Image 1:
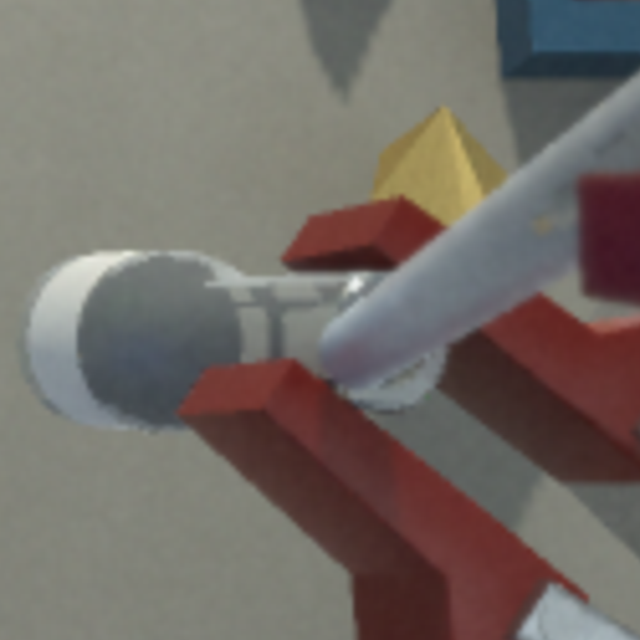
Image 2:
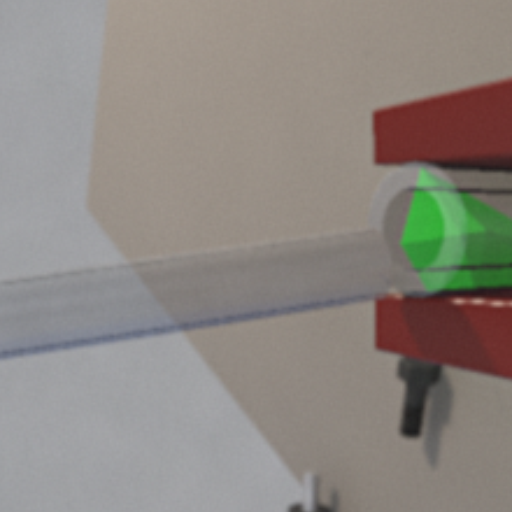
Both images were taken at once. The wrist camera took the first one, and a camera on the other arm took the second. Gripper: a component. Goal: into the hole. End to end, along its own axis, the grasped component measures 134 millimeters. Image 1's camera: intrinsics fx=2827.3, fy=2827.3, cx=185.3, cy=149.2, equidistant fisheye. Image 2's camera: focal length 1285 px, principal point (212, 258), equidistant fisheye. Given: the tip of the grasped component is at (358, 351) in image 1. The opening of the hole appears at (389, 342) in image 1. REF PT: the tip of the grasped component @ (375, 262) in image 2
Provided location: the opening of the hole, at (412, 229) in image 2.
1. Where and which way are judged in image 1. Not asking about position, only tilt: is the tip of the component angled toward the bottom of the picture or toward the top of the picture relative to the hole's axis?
down
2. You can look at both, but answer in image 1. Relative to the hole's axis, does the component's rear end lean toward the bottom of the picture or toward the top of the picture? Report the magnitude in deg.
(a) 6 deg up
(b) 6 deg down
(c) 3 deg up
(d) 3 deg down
a
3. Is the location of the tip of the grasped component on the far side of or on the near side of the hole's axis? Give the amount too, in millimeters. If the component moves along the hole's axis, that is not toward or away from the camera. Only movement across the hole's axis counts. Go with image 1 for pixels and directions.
near side, 4.4 mm
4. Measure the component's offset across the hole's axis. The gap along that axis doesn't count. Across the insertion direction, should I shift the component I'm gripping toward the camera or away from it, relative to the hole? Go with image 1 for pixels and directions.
I should shift it away from the camera.
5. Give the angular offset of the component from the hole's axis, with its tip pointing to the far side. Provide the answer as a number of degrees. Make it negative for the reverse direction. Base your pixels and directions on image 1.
20
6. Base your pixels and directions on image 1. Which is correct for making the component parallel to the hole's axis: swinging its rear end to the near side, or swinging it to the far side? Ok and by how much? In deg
far side, 20 deg
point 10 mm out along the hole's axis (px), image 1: (442, 342)
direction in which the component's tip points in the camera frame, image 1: [-0.09, 0.17, 0.98]
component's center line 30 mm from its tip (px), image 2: (83, 306)
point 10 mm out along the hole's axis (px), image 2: (341, 230)
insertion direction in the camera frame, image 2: [0.78, -0.02, 0.62]
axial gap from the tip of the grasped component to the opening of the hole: 2.2 mm
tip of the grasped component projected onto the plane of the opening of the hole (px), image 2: (390, 262)
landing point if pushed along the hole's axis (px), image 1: (347, 351)
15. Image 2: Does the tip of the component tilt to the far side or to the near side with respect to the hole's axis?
near side
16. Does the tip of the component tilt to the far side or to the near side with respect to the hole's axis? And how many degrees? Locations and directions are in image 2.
near side, 20 deg
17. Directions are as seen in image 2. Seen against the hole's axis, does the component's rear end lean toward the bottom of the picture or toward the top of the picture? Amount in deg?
down, 6 deg
